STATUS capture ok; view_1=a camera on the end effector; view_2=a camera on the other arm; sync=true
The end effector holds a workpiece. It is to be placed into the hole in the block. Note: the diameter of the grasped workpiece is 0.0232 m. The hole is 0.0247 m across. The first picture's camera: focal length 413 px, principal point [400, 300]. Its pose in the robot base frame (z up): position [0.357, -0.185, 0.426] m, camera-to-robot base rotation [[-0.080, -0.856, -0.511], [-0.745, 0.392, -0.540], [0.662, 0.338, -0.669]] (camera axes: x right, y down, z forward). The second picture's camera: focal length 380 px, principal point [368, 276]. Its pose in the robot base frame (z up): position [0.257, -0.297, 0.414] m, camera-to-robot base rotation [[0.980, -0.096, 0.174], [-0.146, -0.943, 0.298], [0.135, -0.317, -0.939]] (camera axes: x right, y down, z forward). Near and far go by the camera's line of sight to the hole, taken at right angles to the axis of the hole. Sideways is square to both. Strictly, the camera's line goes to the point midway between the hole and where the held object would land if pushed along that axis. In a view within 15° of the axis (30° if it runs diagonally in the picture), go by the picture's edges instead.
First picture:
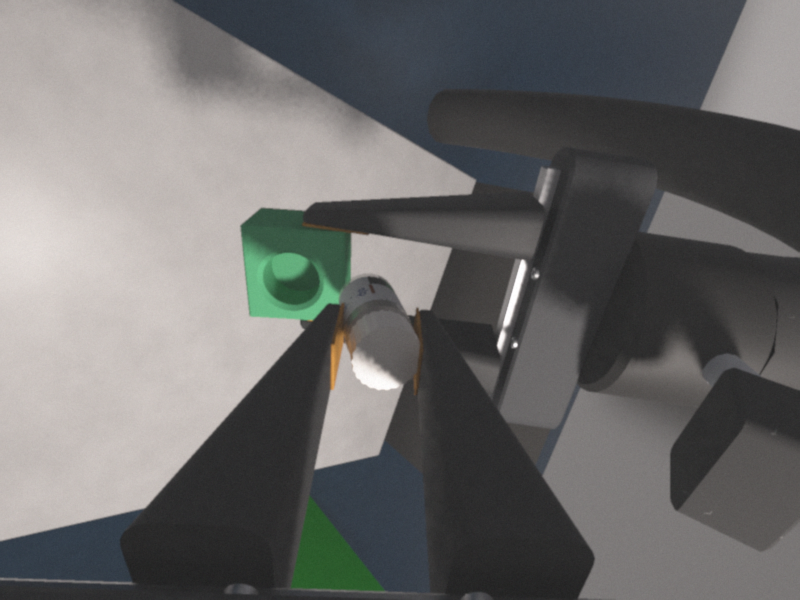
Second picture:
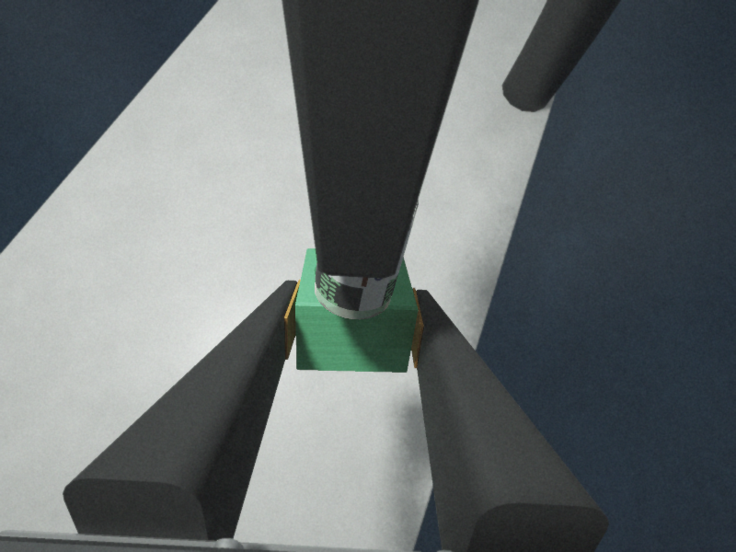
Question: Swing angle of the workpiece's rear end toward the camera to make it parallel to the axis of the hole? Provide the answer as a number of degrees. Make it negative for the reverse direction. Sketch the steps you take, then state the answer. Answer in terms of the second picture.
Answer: Leading end at [352, 295]
10 mm back along its center line: [357, 270]
If it were straight, that would be at [354, 266]
The difference has a component of 3.2 px toward the camera
At about 1.69 px/mm, that's 3.2 / 1.69 = 1.9 mm
Its rear end leans asin(1.9 / 10) = 11° that way, so its leading end points away from the camera
Answer: -11

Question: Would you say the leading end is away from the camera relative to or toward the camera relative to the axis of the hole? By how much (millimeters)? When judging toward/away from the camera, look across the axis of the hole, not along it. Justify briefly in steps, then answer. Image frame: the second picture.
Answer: The second picture: leading end at [352, 295], hole at [351, 271]
The first picture: leading end at [366, 298], hole at [290, 281]
Let g be the gap along the axis, d the offset away from the second picture's camera, and s the offset to the right in the second picture
s ≈ 1.0 mm
In the second picture it looks -7.1 mm out along the axis: 0.87 g + 0.5 d = -7.1
In the first picture it looks 29.8 mm across the axis (right is positive): -0.9 d - 0.43 s = 29.8
Solving: g = 11.1 mm, d = -33.6 mm
Answer: toward, 33.6 mm

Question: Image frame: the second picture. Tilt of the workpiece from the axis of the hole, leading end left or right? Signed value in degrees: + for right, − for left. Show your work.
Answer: Leading end at [352, 295]
10 mm back along its center line: [357, 270]
If it were straight, that would be at [354, 266]
The difference has a component of 3.0 px right
At about 3.47 px/mm, that's 3.0 / 3.47 = 0.9 mm
Its rear end leans asin(0.9 / 10) = 5° that way, so its leading end points left
Answer: -5

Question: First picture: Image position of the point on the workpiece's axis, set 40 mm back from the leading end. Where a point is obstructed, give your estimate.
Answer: [382, 344]

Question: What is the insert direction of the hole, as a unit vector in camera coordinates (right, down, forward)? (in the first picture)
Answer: [-0.01, -0.45, 0.89]

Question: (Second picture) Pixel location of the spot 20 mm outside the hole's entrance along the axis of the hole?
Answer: [354, 224]

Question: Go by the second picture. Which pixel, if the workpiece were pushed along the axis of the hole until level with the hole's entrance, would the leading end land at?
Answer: [350, 323]

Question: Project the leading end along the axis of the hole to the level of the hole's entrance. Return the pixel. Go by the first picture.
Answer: [367, 287]

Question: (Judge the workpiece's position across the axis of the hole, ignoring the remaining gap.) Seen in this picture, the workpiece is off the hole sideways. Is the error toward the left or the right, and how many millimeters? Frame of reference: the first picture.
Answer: Toward the right, 32.1 mm

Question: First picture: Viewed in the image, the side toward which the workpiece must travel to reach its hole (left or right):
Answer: Left
